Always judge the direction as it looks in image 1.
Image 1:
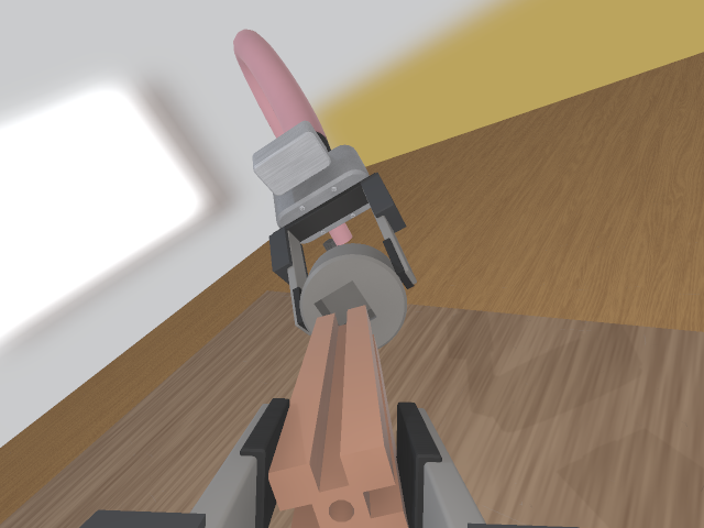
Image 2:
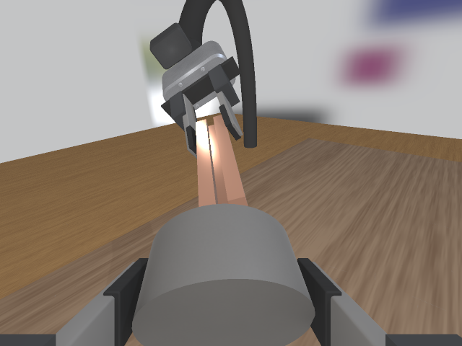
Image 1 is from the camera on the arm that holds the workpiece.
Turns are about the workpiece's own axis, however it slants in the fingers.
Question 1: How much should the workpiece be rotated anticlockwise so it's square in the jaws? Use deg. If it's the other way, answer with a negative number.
-17
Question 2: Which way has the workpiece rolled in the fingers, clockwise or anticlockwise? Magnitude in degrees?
anticlockwise, 17°
